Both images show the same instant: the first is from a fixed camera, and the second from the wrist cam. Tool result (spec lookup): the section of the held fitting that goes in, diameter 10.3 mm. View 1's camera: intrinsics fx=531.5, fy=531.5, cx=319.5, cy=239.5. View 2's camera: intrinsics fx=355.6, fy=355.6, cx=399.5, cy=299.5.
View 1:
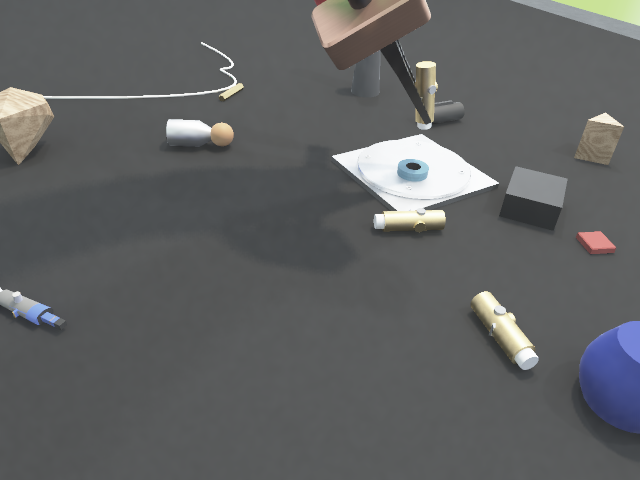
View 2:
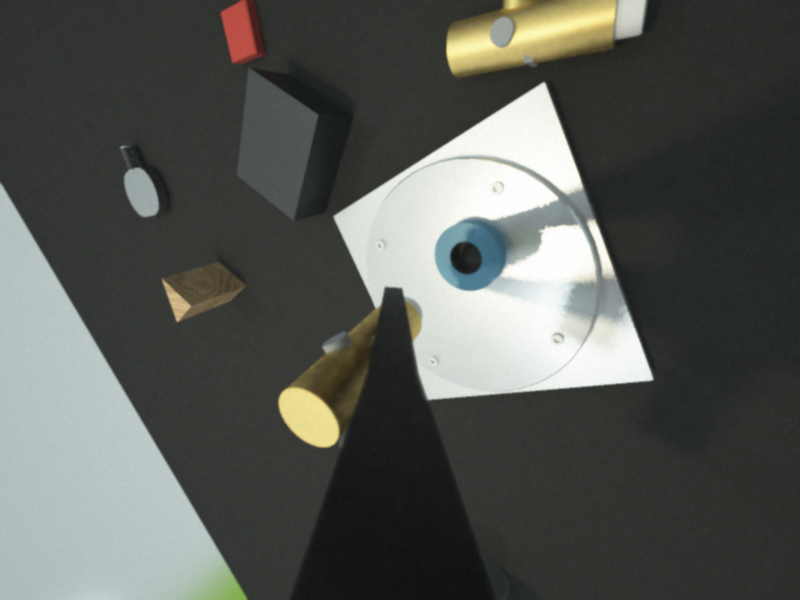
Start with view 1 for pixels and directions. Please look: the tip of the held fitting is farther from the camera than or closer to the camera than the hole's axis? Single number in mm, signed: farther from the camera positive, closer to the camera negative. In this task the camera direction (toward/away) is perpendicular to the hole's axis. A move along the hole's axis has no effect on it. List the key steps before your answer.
View 1: tip at (424, 126), hole at (413, 166)
View 2: tip at (407, 311), hole at (465, 258)
Let g be the gap along the axis, d the offset away from view 1's camera, and s the offset to the right in view 1
s ≈ 3.1 mm
In view 1 it looks 30.4 mm out along the axis: 0.88 g + 0.47 d = 30.4
In view 2 it looks 3.5 mm across the axis (down is positive): 0.57 d - 0.82 s = 3.5
Solving: g = 28.9 mm, d = 10.6 mm
Answer: +10.6
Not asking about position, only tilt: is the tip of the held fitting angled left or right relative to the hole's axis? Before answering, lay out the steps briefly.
Tip at (424, 126)
30 mm back along its center line: (425, 88)
If it were straight, that would be at (431, 88)
The difference has a component of 5.8 px left
At about 1.4 px/mm, that's 5.8 / 1.4 = 4.1 mm
Its back end leans asin(4.1 / 30) = 8° that way, so its tip points right
Answer: Right
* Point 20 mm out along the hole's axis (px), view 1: (417, 142)
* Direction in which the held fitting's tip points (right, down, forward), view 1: [0.10, 0.80, 0.59]
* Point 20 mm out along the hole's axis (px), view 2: (439, 276)
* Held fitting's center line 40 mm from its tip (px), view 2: (329, 394)
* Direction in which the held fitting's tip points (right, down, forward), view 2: [0.42, -0.40, 0.82]
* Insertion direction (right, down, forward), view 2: [0.54, -0.36, 0.76]
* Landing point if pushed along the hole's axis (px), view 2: (448, 281)
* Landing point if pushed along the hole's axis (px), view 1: (418, 160)
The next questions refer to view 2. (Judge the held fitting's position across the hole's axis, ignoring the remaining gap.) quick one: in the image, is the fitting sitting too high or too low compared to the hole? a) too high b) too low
b
